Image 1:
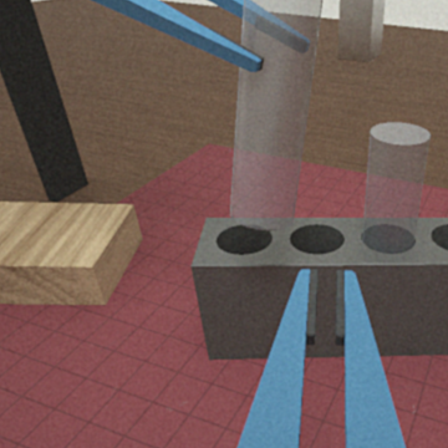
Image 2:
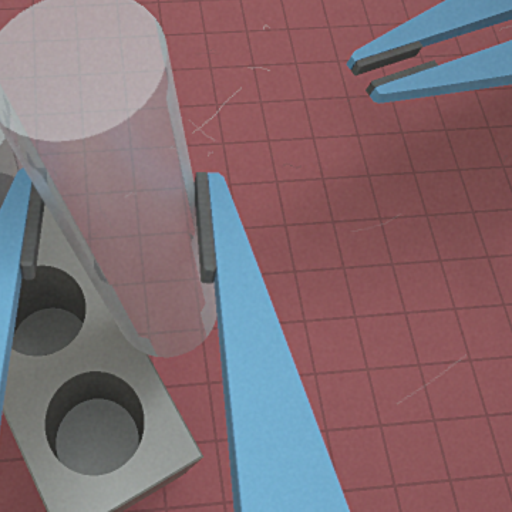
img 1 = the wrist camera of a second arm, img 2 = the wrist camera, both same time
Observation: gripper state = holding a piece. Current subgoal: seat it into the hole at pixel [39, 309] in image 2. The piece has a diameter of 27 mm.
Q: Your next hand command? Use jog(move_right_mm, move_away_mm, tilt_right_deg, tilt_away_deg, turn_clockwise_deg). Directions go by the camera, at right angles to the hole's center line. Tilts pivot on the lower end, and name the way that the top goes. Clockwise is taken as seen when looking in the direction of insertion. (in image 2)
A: jog(-36.1, 10.6, 11, -4, 0)
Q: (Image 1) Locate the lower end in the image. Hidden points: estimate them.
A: (261, 218)
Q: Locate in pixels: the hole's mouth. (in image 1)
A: (317, 238)
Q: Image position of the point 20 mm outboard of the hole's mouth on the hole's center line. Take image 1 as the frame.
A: (317, 204)
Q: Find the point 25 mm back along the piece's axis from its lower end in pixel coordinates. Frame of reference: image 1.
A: (267, 161)
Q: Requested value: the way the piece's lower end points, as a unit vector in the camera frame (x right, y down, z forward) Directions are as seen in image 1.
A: [-0.17, 0.87, 0.47]
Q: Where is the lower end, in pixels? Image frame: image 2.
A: (166, 307)
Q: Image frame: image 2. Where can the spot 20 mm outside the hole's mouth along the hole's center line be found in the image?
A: (33, 288)
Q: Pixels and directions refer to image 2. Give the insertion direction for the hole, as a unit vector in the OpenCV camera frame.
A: [-0.04, 0.46, 0.89]
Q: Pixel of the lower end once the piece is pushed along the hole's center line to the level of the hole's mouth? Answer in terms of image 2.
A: (160, 335)
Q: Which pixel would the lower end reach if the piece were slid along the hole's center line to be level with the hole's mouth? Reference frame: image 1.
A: (265, 272)
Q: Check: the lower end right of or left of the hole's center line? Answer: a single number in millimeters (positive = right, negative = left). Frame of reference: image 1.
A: -25.5
